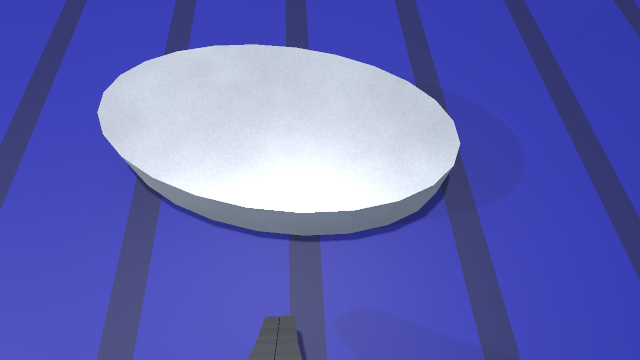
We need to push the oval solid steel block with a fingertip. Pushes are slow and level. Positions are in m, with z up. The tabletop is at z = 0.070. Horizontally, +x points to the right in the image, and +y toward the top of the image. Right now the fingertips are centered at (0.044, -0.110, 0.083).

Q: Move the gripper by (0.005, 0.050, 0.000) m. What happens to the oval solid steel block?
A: It slides, and turns counterclockwise by about 10° (seen from above).

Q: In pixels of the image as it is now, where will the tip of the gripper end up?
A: (302, 163)

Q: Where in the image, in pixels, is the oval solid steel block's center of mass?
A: (277, 133)

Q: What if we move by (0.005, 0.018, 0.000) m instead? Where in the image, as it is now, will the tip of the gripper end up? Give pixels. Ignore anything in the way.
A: (302, 255)

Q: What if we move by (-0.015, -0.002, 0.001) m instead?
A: (223, 329)
